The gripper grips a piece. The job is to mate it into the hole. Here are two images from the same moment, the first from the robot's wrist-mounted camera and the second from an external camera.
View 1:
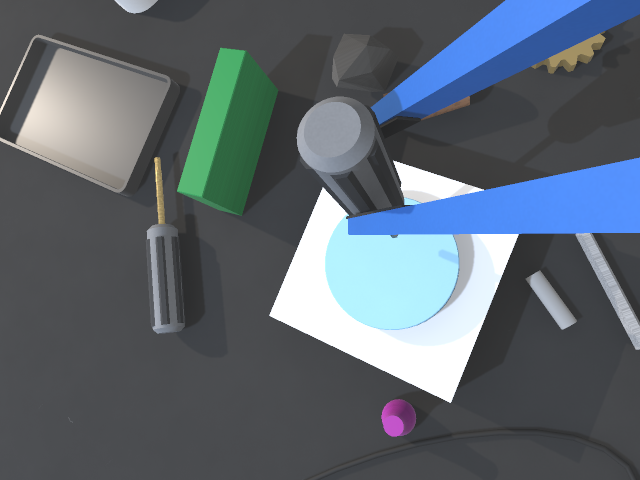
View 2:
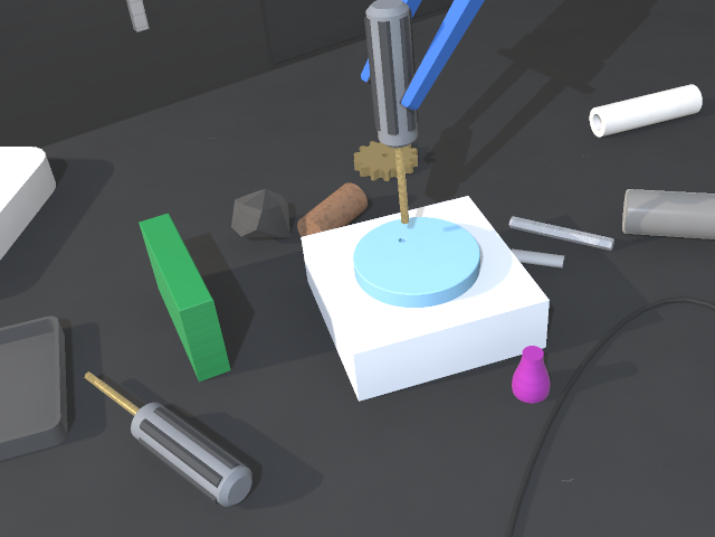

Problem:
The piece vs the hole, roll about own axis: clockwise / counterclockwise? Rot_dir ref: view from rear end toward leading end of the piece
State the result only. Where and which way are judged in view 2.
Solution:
Counterclockwise

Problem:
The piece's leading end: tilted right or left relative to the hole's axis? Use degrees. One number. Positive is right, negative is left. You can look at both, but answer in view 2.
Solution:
+1

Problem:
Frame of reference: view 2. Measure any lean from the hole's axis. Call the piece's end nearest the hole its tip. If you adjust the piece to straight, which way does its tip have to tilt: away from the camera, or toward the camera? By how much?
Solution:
Away from the camera, 2 degrees

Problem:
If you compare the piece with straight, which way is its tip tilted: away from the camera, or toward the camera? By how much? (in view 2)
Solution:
Toward the camera, 2 degrees

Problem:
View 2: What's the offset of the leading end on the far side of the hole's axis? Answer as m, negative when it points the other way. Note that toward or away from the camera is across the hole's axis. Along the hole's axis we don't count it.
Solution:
+0.0007

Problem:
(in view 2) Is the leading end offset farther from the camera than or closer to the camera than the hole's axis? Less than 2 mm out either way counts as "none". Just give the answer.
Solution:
none

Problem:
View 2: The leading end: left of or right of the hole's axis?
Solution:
Right

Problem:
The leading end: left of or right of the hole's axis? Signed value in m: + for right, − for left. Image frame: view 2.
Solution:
+0.0024
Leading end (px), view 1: [395, 231]
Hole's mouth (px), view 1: [394, 234]
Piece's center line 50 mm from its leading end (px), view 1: [380, 207]
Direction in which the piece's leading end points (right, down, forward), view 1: [0.28, 0.18, 0.94]
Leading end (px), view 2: [405, 222]
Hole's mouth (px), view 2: [402, 240]
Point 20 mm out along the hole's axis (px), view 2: [400, 211]
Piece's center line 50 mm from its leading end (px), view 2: [398, 145]
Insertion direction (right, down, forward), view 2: [0.08, 0.78, 0.62]
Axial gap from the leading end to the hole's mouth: 0.0120 m
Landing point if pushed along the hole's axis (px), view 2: [406, 239]
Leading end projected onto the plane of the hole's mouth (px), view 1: [398, 235]

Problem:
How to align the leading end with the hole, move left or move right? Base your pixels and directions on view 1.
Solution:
Left

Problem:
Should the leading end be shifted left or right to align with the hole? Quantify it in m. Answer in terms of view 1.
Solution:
Left, 0.0022 m
